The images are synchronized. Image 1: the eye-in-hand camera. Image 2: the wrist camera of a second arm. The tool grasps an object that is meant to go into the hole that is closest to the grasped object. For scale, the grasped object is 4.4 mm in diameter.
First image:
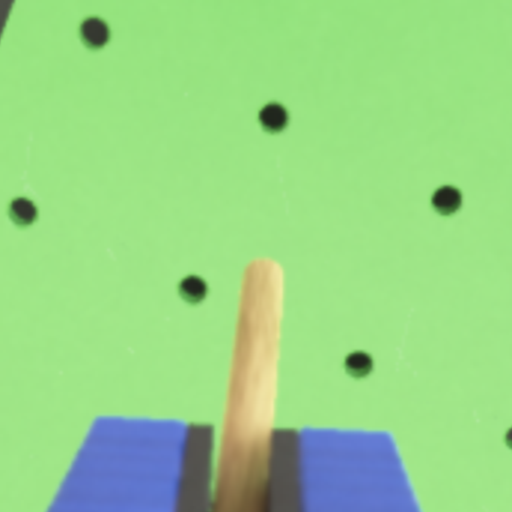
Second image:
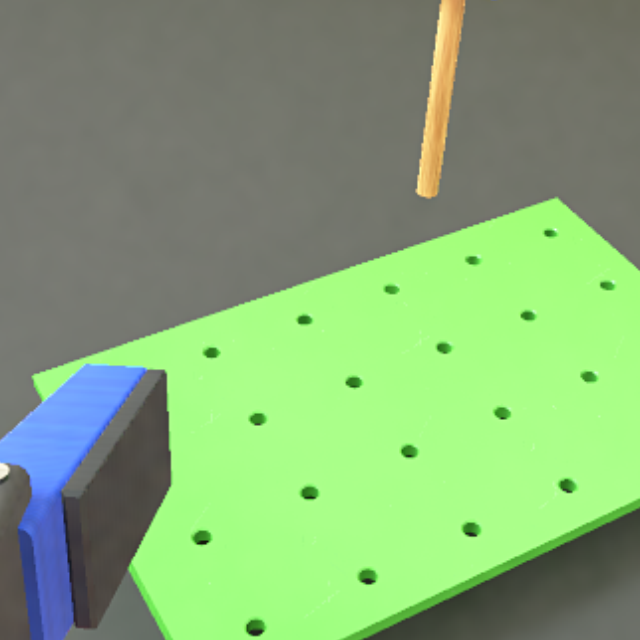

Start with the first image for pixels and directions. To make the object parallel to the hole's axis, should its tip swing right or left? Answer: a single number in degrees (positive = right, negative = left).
-1
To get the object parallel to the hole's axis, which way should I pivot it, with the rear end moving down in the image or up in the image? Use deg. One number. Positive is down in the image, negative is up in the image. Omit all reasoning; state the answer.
-4
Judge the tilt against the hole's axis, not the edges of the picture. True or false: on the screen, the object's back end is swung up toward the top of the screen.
False
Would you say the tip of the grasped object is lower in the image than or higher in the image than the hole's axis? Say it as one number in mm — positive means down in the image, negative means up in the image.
-1.1
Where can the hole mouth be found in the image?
(272, 119)
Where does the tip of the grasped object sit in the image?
(262, 277)
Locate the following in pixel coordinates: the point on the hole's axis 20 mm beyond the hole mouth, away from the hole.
(270, 150)
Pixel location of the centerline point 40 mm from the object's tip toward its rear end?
(244, 454)
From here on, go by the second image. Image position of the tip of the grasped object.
(427, 191)
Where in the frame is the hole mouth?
(409, 450)
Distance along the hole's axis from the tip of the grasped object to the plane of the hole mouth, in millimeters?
82.1 mm
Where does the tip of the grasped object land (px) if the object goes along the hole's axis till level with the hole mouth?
(407, 453)
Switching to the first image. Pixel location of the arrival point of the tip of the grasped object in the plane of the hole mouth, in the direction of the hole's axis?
(273, 111)
